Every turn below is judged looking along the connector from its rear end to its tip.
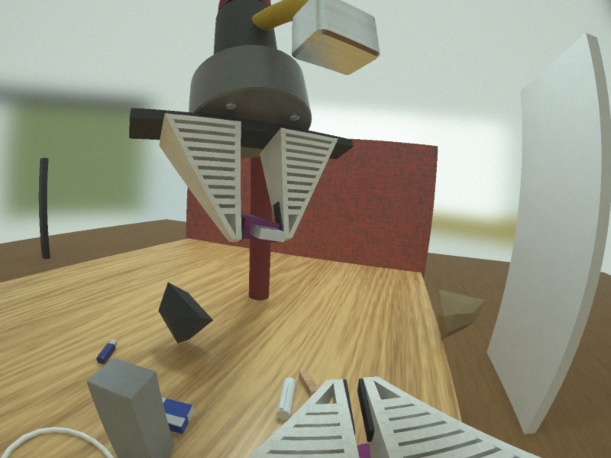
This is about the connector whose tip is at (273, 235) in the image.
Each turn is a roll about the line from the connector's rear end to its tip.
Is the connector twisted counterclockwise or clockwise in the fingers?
counterclockwise
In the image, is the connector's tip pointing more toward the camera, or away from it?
toward
